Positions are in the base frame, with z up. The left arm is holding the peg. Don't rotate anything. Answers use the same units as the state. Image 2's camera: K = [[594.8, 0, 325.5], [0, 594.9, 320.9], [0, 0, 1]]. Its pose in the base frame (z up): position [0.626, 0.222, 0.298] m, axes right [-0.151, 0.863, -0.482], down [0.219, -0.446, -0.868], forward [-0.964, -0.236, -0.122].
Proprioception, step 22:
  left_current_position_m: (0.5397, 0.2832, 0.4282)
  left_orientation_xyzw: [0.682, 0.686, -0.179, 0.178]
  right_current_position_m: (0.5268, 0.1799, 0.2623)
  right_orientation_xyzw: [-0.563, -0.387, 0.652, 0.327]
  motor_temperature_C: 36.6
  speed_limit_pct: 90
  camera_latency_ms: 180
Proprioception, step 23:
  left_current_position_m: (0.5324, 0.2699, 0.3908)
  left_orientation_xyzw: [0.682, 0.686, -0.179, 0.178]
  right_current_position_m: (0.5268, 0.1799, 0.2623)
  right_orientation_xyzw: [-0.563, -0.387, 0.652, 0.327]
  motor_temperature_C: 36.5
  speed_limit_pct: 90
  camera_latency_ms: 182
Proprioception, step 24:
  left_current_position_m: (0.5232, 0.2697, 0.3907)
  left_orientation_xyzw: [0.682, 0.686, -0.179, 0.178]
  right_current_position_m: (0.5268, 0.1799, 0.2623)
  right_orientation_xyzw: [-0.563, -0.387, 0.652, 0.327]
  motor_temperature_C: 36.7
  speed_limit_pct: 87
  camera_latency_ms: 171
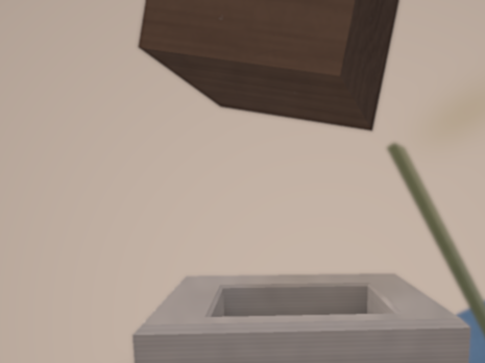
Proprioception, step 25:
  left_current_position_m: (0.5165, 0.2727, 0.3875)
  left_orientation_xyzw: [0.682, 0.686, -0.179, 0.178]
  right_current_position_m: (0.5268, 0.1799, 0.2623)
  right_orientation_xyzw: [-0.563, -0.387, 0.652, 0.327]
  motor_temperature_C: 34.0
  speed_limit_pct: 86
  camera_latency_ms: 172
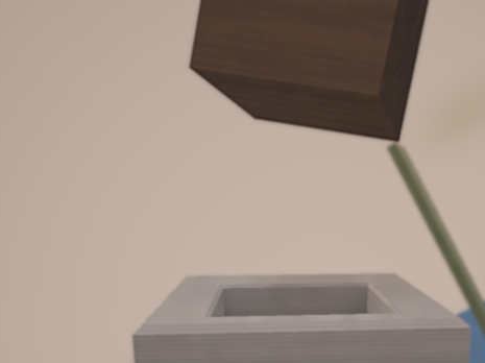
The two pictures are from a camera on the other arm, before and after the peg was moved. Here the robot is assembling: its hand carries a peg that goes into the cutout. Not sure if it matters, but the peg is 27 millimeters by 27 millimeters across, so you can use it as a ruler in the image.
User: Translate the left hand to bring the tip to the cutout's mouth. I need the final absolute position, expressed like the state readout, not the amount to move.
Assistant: (0.5149, 0.2567, 0.3619)
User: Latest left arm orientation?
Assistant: [0.682, 0.686, -0.179, 0.178]
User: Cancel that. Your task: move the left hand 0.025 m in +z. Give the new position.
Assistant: (0.5165, 0.2727, 0.4125)
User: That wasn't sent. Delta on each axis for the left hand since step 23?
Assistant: (-0.0159, 0.0028, -0.0033)
